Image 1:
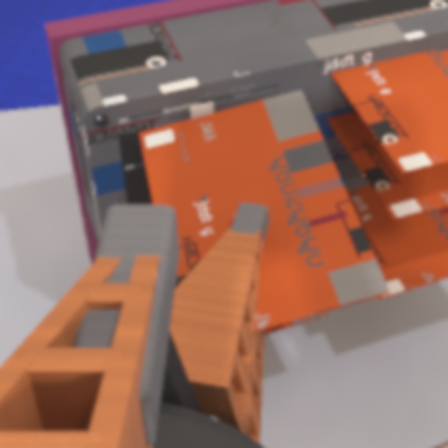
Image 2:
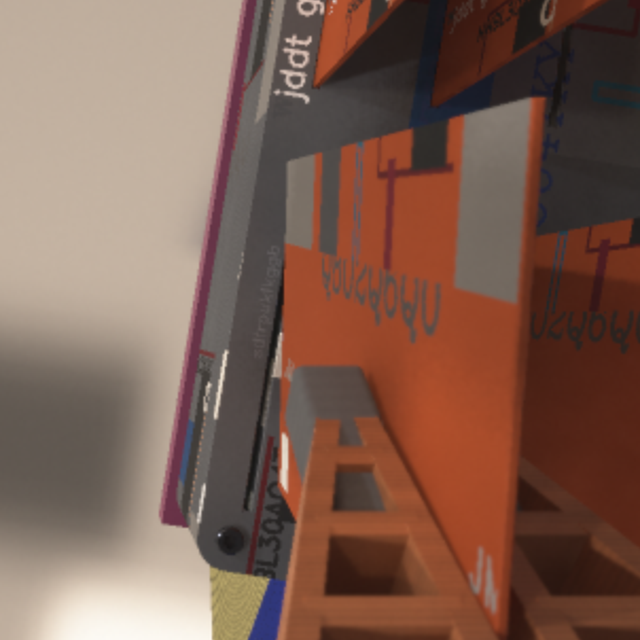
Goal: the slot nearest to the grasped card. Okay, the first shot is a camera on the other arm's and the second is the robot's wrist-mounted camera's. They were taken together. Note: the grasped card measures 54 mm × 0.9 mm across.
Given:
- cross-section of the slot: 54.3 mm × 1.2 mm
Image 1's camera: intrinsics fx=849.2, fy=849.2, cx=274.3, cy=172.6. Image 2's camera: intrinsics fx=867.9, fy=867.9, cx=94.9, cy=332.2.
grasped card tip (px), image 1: x=221, y=111
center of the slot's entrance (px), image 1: x=201, y=103
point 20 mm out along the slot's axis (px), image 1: x=221, y=142
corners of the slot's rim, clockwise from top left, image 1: x=122, y=119, x=275, y=85, x=275, y=88, x=122, y=122
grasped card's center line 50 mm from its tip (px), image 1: x=255, y=220
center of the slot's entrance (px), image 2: x=272, y=355
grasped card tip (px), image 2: x=285, y=328
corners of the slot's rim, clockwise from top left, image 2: x=294, y=204, x=300, y=206, x=251, y=505, x=244, y=503
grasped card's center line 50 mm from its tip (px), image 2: x=366, y=394
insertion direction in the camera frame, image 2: [0.00, -0.02, 1.00]
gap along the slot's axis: 0.0061 m
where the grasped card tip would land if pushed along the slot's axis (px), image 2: x=277, y=327
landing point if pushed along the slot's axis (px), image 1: x=215, y=100
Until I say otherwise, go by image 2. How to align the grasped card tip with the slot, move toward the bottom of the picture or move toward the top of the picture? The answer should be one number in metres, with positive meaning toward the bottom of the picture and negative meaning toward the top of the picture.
+0.0048
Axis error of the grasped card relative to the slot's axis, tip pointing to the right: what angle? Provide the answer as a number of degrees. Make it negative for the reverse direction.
+2.3
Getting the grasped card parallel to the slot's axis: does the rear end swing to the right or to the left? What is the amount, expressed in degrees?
right, 2.3 degrees
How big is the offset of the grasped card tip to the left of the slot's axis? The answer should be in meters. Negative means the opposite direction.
-0.0008
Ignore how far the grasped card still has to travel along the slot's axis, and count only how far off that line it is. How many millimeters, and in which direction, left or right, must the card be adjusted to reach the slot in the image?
0.8 mm, left
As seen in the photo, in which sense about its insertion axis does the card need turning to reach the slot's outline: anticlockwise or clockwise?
clockwise
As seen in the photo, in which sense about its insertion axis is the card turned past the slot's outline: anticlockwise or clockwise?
anticlockwise
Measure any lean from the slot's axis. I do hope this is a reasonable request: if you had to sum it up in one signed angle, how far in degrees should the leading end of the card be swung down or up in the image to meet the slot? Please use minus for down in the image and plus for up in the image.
-7.6°
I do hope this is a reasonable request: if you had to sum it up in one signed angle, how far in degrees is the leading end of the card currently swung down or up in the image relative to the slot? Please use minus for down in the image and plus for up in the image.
+7.6°
